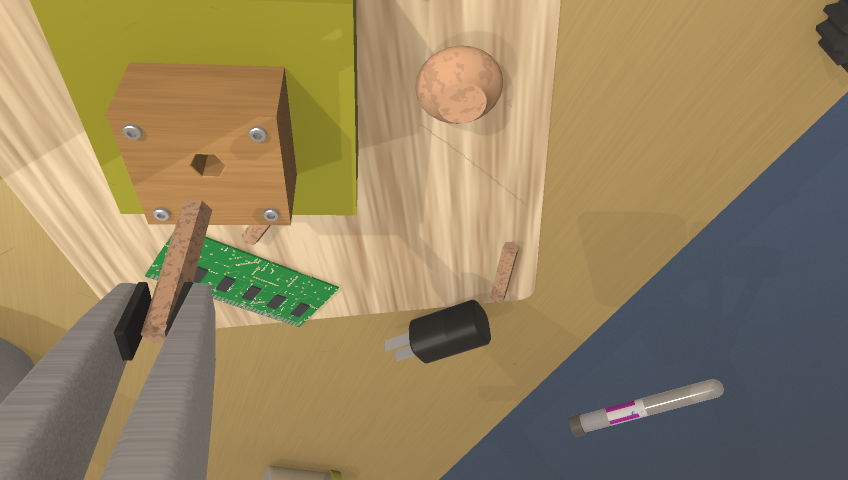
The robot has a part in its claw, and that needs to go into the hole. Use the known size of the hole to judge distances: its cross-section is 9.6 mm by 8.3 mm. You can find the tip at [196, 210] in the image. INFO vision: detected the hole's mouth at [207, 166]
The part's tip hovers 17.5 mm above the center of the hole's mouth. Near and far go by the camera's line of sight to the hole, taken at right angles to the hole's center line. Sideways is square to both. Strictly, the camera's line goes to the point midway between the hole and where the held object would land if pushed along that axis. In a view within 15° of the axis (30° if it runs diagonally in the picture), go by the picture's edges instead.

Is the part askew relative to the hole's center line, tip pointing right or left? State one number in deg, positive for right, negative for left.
1

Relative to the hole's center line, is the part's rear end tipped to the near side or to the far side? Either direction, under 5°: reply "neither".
neither

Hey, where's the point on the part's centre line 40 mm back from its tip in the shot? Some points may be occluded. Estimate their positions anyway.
[160, 331]

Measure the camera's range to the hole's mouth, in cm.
18.9 cm

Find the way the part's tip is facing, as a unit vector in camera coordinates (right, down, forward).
[-0.06, -0.70, 0.71]

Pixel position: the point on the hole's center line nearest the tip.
[196, 210]

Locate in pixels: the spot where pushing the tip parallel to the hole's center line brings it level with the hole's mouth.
[207, 166]

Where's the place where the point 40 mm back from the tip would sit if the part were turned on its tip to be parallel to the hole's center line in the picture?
[162, 337]

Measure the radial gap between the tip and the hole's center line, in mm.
0.0 mm
